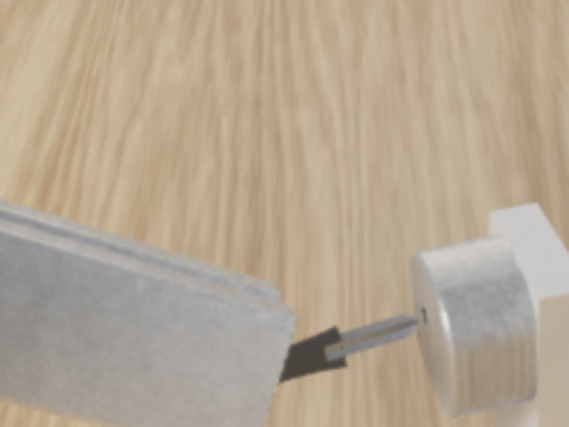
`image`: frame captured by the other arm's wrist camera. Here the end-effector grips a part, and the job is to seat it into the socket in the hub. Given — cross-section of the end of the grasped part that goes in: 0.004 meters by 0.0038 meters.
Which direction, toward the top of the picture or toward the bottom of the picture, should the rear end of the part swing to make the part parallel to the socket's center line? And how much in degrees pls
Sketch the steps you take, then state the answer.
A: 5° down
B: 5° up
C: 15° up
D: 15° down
Tip at (418, 322)
20 mm back along its center line: (300, 359)
If it were straight, that would be at (297, 348)
The difference has a component of 11.5 px toward the bottom of the picture
At about 6.33 px/mm, that's 11.5 / 6.33 = 1.8 mm
Its rear end leans asin(1.8 / 20) = 5° that way, so its tip points toward the top of the picture
Answer: B

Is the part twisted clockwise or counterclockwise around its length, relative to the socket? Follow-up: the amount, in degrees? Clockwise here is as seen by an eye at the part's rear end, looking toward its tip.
Unclear from this view: probably between 28° clockwise and 16° counterclockwise. I'd look again from closer, or from another side.

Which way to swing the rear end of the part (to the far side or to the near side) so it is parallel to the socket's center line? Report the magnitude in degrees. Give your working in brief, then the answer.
If it were straight, the part would be seen about 80° from end-on
It's seen about 80° from end-on
Its rear end leans 80 - 80 = 0°
Answer: 0°

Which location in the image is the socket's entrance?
(424, 314)

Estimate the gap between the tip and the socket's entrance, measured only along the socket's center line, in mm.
1.6

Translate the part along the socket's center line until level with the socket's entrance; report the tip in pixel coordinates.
(427, 320)
